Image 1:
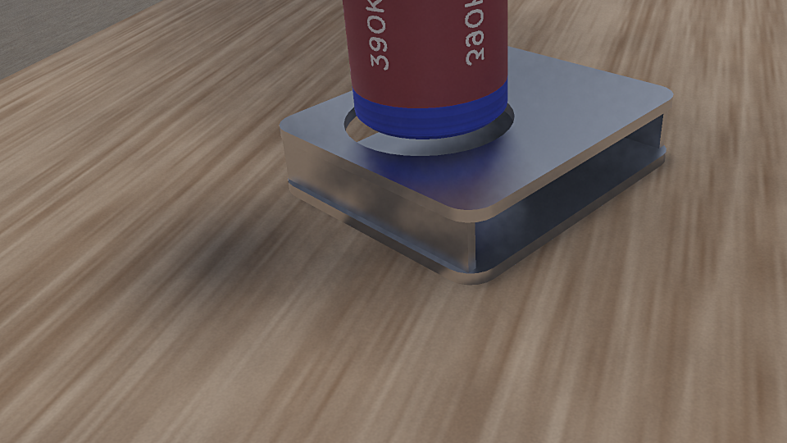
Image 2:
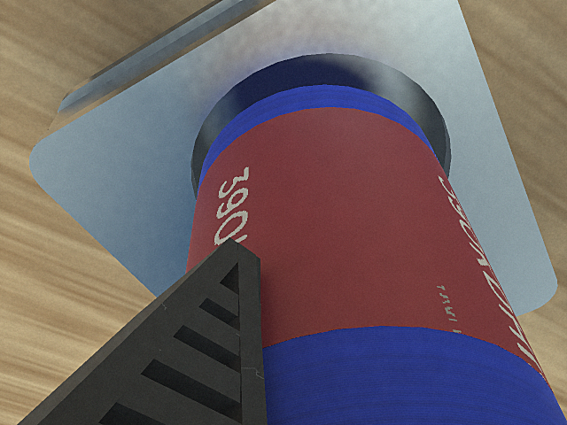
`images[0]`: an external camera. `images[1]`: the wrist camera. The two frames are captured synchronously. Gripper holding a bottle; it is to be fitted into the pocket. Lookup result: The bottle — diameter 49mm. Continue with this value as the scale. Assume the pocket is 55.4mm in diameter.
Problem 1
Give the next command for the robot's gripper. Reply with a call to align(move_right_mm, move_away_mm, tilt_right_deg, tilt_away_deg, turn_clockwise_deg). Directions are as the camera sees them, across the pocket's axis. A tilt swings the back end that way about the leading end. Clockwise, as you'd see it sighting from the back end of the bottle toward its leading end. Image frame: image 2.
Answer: align(1.2, -0.4, 0, 0, 0)
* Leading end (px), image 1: (431,108)
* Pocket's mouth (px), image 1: (428,117)
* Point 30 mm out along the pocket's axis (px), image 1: (424,26)
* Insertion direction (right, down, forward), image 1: [0.06, 0.85, 0.52]
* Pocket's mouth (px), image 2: (321,178)
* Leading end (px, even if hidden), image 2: (317,189)
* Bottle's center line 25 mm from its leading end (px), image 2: (329,272)
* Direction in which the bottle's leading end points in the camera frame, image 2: [-0.04, -0.61, 0.79]
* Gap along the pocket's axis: 3.3 mm
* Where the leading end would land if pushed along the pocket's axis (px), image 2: (315,180)
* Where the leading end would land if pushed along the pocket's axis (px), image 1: (431,118)
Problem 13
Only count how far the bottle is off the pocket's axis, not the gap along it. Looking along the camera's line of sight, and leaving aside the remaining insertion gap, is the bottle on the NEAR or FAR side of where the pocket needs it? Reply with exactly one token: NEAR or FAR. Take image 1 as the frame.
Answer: NEAR
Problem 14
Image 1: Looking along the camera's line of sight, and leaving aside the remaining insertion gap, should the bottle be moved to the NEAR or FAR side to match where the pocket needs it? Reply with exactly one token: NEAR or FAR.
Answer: FAR
